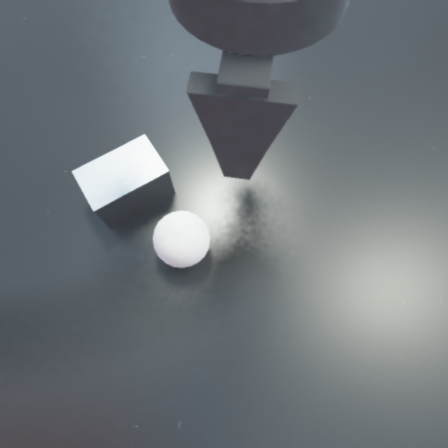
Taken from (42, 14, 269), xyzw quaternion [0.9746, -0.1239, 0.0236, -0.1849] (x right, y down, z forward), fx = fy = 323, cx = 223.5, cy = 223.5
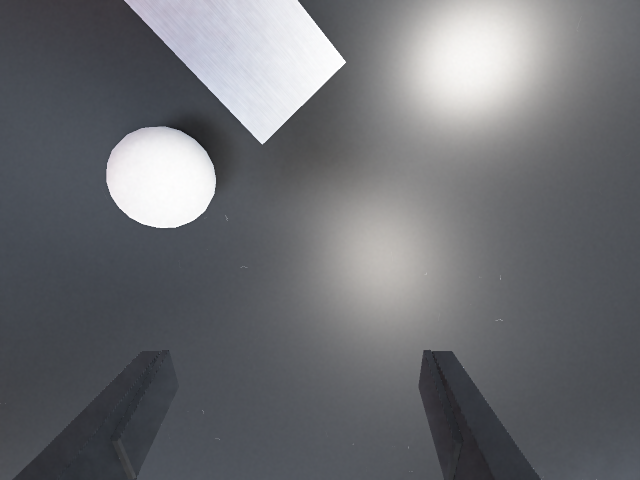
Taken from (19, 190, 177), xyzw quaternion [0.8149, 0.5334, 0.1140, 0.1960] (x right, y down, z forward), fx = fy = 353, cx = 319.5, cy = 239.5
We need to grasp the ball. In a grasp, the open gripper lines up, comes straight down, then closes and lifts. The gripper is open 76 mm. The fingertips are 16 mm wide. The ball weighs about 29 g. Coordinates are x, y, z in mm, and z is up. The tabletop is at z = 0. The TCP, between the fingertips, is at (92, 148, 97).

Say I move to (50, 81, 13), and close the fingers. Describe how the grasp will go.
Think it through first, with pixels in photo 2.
Open fingertips: (83, 224) and (229, 223)
Their height above the table: 13 mm
Way in: clear.
The fingers overlap it by 22 mm from their tips.
They only catch its edge, so the first finger pushes it aside.
Answer: A finger catches its edge, and pushes it aside.
